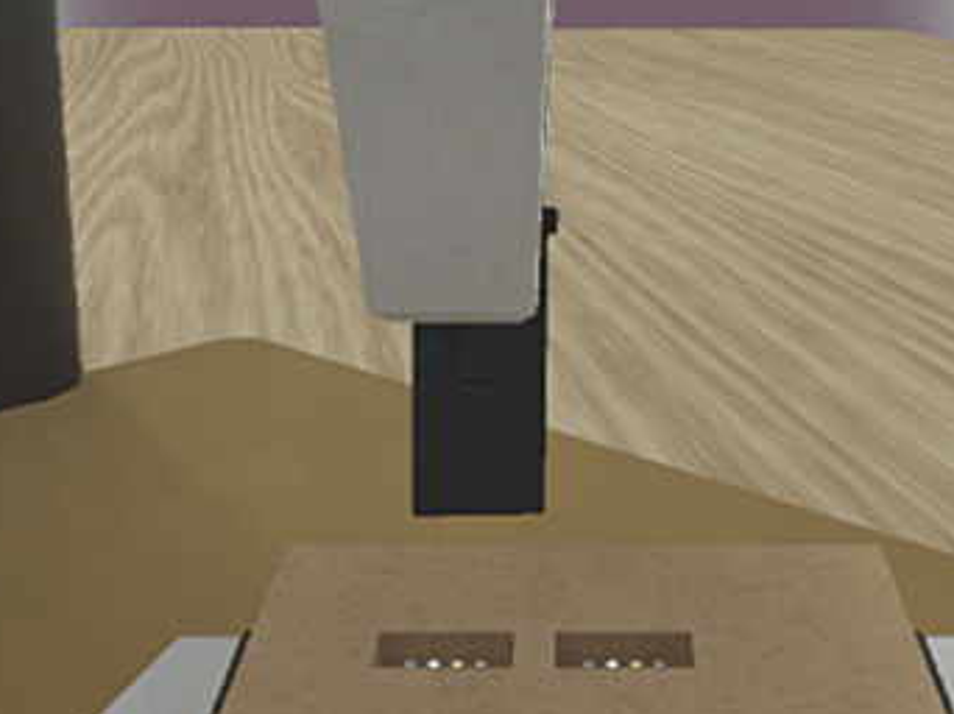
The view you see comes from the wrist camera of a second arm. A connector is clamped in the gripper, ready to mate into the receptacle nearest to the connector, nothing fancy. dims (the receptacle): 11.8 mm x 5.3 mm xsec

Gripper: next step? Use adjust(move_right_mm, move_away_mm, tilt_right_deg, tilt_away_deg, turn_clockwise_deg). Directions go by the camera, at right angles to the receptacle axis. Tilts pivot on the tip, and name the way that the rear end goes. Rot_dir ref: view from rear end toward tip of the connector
adjust(-3.2, -3.1, -2, -13, 7)
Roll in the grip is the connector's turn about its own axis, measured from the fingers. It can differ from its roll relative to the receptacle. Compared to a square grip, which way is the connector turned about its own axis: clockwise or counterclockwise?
Counterclockwise
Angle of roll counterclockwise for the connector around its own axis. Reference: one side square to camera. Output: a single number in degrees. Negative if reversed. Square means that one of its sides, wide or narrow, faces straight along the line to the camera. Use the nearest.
3
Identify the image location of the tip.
(477, 509)
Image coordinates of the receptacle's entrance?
(444, 649)
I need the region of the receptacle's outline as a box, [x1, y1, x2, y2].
[370, 632, 515, 667]
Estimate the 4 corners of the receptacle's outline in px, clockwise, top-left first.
(379, 632), (515, 632), (512, 667), (370, 667)
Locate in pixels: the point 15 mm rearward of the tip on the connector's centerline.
(478, 333)
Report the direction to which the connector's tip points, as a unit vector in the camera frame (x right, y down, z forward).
[-0.02, 0.99, 0.13]
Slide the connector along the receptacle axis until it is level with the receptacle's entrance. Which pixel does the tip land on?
(481, 627)
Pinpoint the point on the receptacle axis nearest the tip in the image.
(439, 529)
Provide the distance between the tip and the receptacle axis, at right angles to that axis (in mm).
4 mm
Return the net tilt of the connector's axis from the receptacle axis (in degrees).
13 deg
